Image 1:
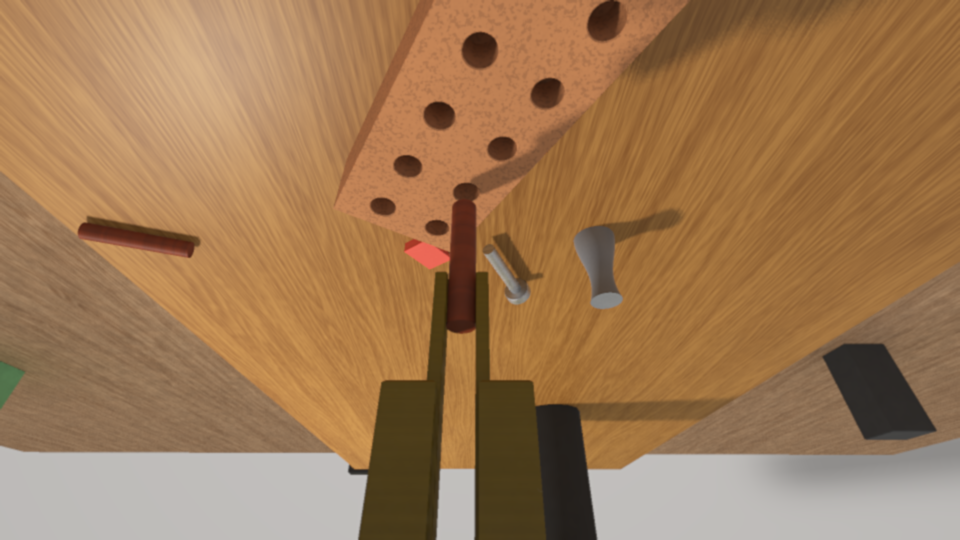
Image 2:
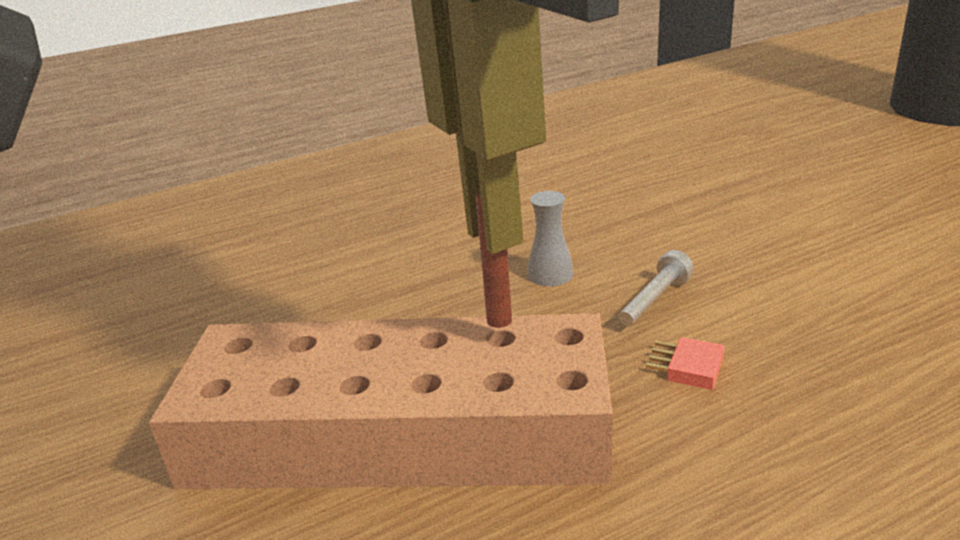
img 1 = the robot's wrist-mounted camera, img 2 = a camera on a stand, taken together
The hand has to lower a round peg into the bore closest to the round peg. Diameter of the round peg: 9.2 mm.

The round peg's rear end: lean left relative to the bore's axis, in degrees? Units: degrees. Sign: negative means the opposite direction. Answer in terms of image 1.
0
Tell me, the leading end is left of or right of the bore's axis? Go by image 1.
Left
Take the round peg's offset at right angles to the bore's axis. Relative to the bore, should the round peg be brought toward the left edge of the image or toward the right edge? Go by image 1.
It should be brought toward the right edge.
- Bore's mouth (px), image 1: (466, 193)
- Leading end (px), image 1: (464, 207)
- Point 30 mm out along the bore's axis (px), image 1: (465, 254)
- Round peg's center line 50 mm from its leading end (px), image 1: (461, 326)
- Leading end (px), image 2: (499, 320)
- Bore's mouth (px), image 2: (500, 337)
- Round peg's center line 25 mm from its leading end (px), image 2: (494, 259)
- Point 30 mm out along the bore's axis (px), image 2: (495, 266)
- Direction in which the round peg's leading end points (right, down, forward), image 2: [0.07, 0.86, 0.51]
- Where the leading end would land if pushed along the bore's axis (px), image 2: (500, 339)
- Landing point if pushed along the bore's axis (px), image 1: (464, 192)
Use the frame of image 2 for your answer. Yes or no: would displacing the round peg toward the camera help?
No
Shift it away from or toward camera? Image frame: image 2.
Away
